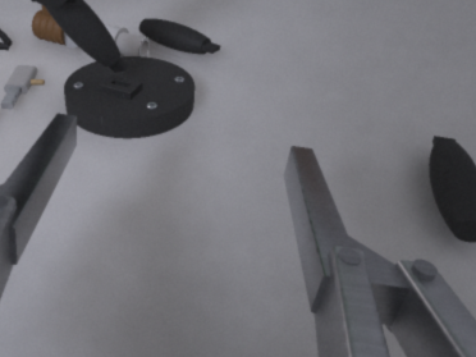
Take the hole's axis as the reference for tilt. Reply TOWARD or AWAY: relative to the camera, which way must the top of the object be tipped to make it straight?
AWAY
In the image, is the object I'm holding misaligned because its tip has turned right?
Yes
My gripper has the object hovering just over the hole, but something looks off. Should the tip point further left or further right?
Further left.
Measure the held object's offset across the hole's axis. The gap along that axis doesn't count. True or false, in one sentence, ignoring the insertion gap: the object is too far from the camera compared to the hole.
True, it is too far from the camera.
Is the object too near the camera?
No
